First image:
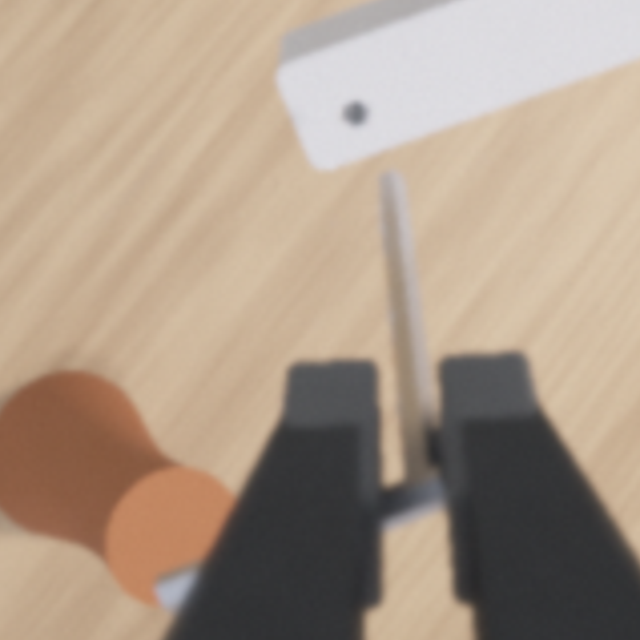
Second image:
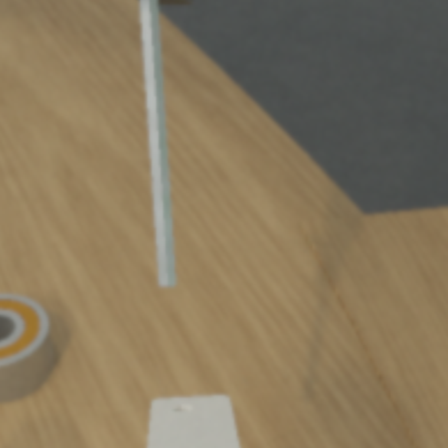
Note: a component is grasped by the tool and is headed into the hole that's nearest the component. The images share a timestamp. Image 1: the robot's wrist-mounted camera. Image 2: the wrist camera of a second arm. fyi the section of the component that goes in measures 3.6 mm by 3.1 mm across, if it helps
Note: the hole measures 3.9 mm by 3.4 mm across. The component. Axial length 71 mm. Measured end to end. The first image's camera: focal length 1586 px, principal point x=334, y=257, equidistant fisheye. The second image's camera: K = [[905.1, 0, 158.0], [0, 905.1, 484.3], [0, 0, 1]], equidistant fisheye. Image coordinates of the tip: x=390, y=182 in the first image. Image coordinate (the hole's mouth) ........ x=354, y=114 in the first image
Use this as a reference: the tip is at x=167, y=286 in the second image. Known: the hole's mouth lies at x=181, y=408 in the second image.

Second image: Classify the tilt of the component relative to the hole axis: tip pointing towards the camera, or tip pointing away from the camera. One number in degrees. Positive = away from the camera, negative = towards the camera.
0
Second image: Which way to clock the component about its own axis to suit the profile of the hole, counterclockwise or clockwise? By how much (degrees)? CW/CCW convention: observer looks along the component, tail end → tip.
Hard to tell from this view: somewhere between 13° clockwise and 23° counterclockwise. I'd look again from closer, or from another side.
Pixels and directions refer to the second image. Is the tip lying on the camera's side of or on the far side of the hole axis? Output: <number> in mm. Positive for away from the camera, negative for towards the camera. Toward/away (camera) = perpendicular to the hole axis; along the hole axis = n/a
-3.7
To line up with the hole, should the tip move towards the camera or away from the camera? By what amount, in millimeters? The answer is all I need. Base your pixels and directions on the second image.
3.7 mm away
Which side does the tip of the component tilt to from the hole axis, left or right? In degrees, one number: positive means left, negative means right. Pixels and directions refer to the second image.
0
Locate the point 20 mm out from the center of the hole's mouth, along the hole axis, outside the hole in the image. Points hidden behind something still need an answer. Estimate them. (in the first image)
x=357, y=167
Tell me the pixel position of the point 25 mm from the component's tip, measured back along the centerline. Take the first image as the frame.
x=400, y=268
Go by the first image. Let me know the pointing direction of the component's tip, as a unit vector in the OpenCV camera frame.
[-0.01, -0.41, 0.91]
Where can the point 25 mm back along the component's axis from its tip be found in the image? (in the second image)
x=159, y=156
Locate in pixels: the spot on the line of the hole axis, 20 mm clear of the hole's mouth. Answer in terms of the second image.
x=175, y=311
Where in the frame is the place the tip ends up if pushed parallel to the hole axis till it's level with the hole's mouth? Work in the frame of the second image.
x=175, y=413
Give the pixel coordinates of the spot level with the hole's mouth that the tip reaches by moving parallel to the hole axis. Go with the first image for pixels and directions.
x=382, y=113
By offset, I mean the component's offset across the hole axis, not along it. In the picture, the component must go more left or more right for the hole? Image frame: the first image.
More left
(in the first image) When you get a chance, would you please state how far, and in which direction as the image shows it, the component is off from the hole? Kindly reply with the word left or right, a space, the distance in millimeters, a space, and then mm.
right 3.9 mm
